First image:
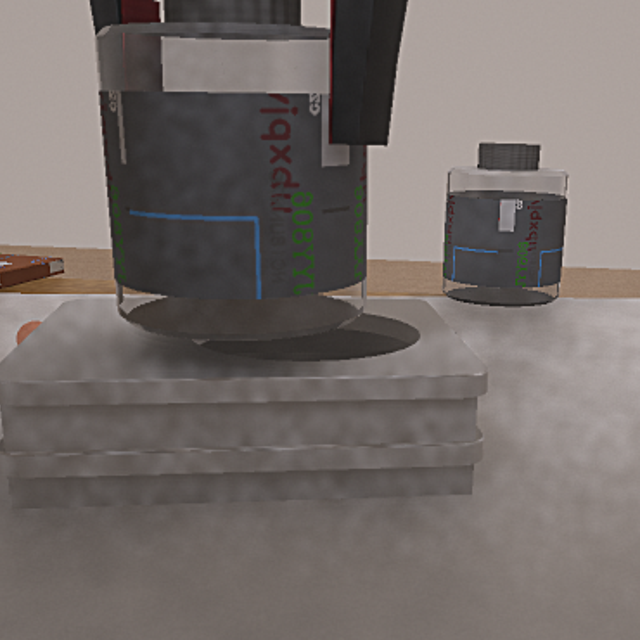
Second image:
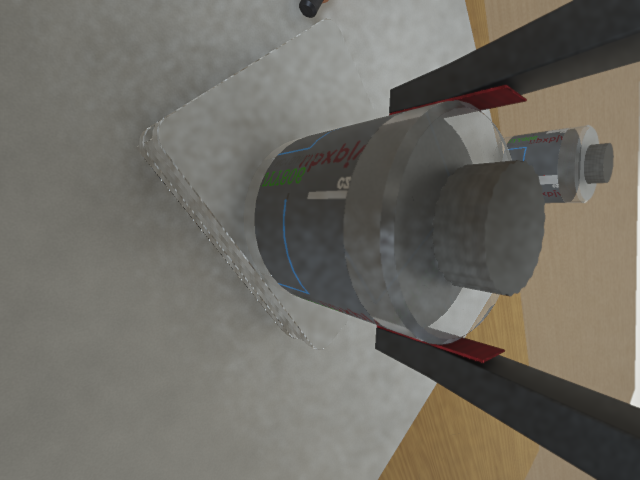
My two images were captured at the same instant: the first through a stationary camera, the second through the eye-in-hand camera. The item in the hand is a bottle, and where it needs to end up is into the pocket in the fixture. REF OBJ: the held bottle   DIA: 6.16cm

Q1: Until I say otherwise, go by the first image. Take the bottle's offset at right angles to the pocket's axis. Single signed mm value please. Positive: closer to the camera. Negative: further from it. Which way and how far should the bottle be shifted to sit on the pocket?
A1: -17.6
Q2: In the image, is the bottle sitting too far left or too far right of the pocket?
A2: Left
